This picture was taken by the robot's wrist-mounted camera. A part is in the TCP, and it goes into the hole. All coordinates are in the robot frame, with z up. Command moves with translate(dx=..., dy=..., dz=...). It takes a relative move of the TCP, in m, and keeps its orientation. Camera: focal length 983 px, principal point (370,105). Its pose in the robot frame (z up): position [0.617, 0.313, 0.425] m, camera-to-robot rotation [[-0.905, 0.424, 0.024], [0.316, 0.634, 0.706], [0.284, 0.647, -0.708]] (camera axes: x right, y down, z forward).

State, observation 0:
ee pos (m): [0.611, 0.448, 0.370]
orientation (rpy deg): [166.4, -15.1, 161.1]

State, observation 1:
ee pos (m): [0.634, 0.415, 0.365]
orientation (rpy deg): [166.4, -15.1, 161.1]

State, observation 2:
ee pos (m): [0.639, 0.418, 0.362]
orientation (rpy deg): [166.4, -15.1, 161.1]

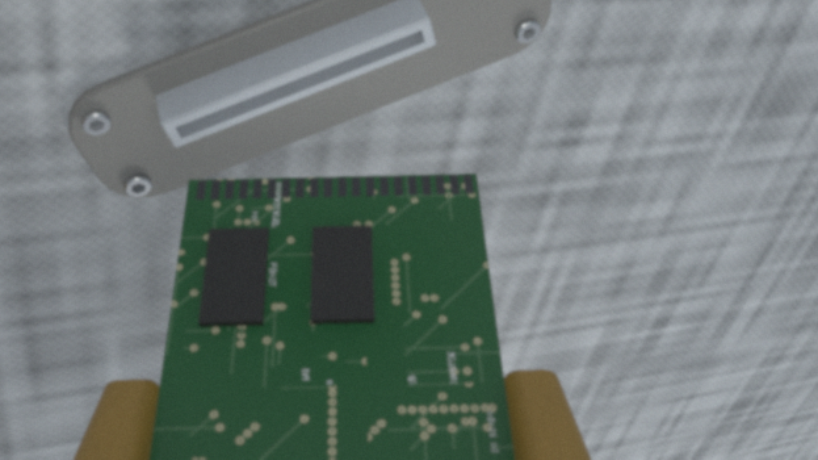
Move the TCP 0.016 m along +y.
translate(dx=0.000, dy=0.016, dz=0.000)

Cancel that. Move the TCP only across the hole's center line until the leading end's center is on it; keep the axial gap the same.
translate(dx=0.000, dy=0.001, dz=0.000)
